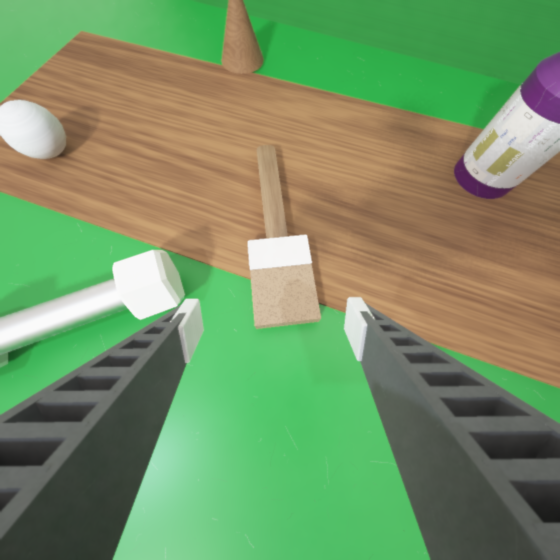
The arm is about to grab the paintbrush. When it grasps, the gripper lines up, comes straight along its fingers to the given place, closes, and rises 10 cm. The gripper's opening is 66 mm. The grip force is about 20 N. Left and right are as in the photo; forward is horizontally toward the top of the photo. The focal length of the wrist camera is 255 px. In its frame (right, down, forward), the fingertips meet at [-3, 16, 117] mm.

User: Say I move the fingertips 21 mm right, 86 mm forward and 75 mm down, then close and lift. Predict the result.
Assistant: A finger hits the paintbrush on the way in.

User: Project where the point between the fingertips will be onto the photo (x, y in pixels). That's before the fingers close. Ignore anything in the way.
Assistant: [301, 236]

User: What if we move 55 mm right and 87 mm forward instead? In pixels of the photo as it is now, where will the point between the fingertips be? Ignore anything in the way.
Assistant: [369, 168]

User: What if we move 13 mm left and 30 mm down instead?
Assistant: [251, 326]

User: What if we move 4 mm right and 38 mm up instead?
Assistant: [284, 287]

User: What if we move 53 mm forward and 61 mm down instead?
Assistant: [275, 265]
